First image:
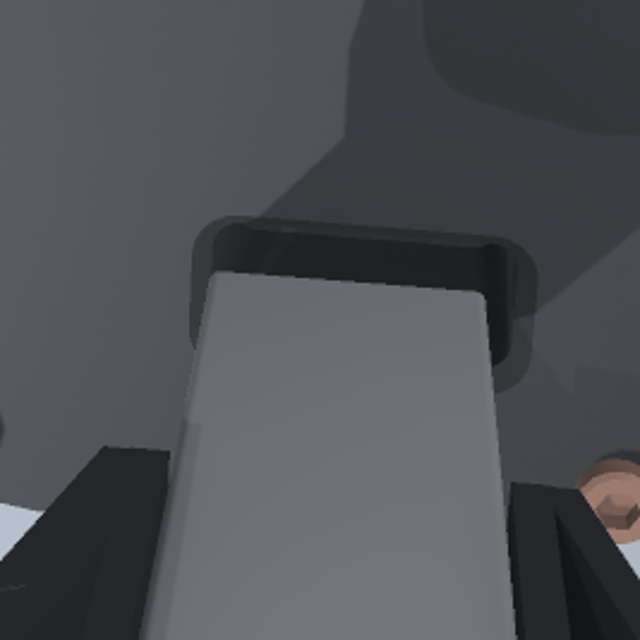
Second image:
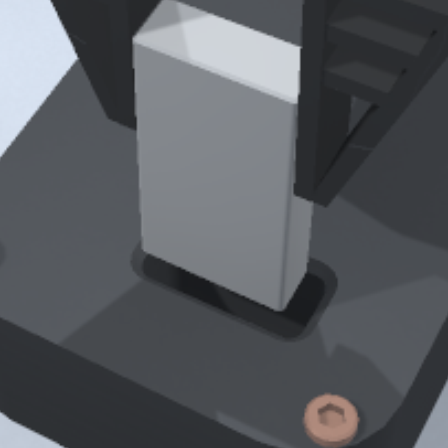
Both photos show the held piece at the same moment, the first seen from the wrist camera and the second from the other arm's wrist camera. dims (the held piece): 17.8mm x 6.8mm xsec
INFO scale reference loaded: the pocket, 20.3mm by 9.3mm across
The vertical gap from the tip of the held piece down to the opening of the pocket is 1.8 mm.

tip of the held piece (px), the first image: [344, 325]
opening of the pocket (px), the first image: [361, 306]
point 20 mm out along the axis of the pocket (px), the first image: [350, 506]
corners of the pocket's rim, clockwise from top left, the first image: [211, 230], [521, 255], [510, 381], [206, 354]
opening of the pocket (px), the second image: [232, 270]
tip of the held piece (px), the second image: [223, 260]
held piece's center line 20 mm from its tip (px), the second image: [226, 149]
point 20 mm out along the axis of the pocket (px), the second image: [234, 160]
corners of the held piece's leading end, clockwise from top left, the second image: [168, 209], [308, 269], [281, 314], [140, 251]
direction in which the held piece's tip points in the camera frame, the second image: [0.07, 0.65, 0.75]
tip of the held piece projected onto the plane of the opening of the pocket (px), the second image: [223, 269]
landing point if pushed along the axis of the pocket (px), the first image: [345, 309]
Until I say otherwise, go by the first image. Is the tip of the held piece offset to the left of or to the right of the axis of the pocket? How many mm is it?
1.0 mm left
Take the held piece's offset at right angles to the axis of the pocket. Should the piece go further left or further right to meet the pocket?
right
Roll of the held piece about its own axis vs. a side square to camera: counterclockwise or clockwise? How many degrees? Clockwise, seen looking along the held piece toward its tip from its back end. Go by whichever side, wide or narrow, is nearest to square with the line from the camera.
1° clockwise
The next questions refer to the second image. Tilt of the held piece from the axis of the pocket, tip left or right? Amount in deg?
0°
